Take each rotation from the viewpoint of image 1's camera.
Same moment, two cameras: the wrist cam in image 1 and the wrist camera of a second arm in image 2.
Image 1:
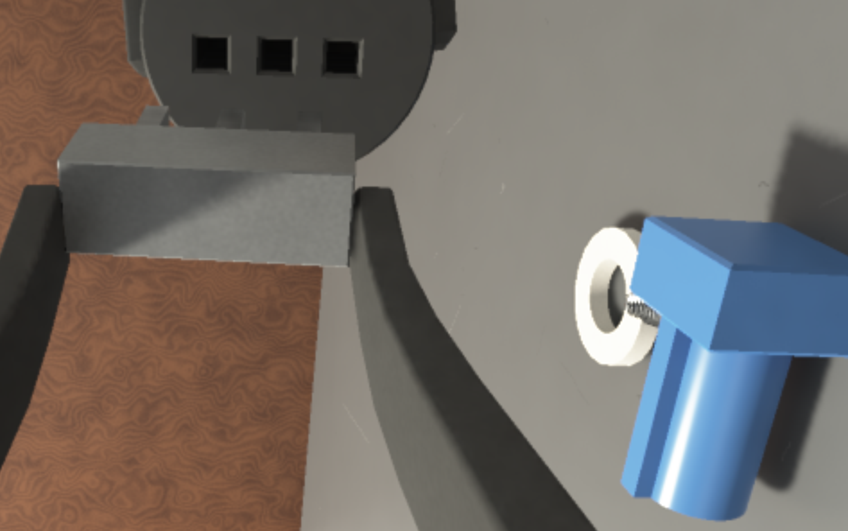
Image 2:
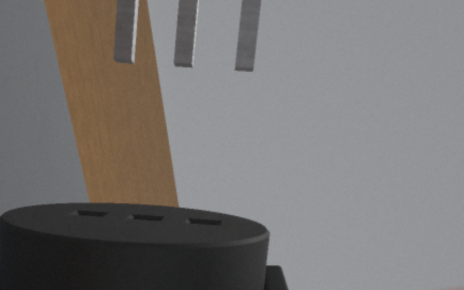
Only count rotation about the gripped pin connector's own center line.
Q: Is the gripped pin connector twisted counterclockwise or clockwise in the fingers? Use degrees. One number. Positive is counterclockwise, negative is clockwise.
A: 0
